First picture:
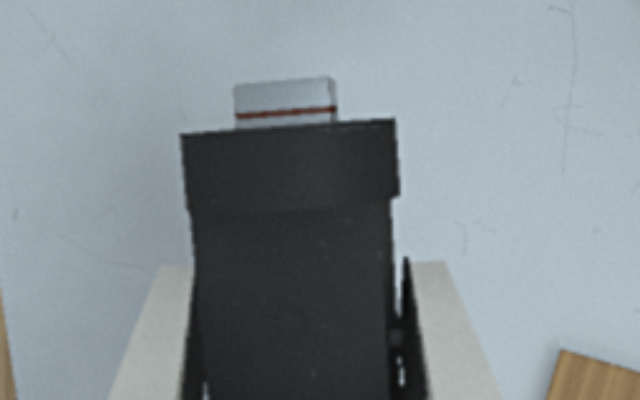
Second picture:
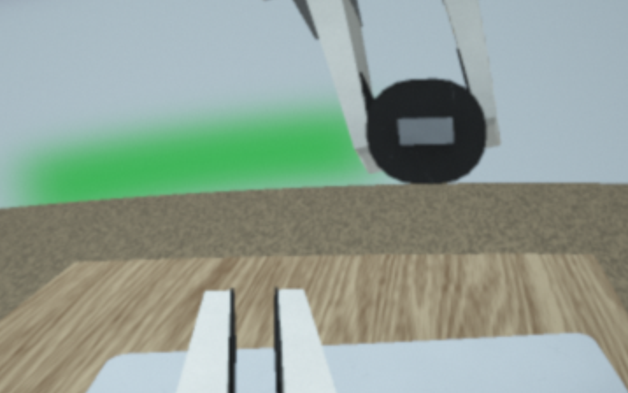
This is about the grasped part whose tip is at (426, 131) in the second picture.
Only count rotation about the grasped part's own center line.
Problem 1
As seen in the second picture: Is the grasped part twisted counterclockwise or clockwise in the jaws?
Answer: Clockwise
